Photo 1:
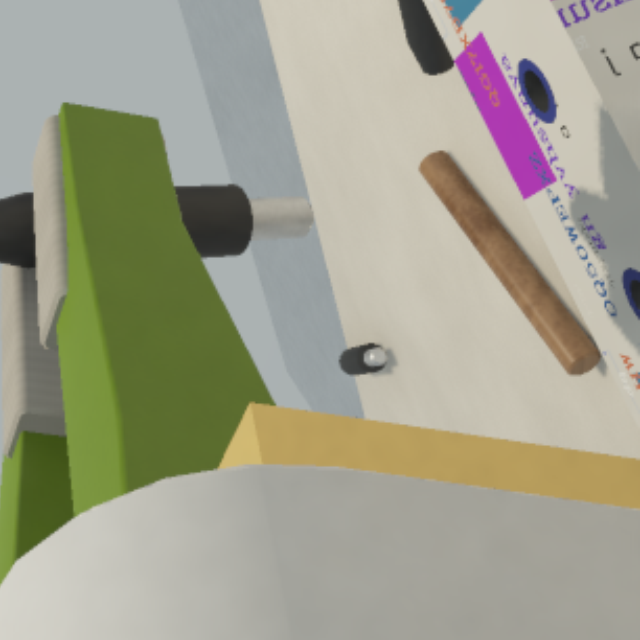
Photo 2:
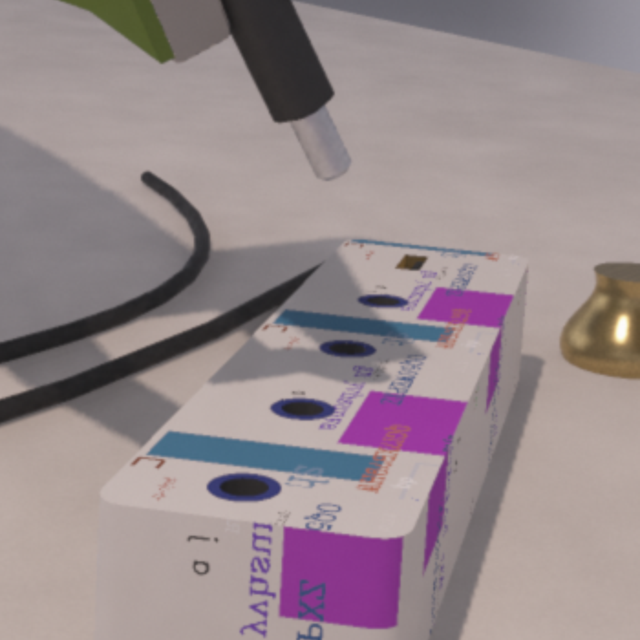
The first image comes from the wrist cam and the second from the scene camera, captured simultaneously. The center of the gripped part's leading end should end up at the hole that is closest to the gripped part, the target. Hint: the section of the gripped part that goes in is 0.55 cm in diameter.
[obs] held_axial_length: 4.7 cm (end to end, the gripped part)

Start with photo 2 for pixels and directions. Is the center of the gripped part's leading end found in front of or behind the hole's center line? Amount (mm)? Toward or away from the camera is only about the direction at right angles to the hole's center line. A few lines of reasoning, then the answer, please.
Photo 2: leading end at [336, 173], hole at [302, 409]
Photo 1: leading end at [305, 216], hole at [536, 91]
Let g be the gap along the axis, d the offset away from photo 2's camera, and s the offset to the right in photo 2
s ≈ 2.7 mm
In photo 2 it looks 32.9 mm out along the axis: 0.94 g + 0.33 d = 32.9
In photo 1 it looks 3.2 mm across the axis (down is positive): 0.95 d + 0.32 s = 3.2
Solving: g = 34.1 mm, d = 2.5 mm
Answer: Behind, 2.5 mm

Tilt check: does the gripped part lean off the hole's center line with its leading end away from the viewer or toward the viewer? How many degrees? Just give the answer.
Away, 11 degrees
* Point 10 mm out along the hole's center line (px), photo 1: [466, 121]
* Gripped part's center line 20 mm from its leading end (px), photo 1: [172, 223]
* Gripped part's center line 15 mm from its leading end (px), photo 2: [291, 80]
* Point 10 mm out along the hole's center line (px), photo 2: [306, 341]
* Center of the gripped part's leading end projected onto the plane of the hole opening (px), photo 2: [322, 404]
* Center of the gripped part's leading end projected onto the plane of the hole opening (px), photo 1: [541, 115]

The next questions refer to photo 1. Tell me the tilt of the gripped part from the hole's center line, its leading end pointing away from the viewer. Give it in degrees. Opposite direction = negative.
24

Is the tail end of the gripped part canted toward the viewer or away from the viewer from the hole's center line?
Toward
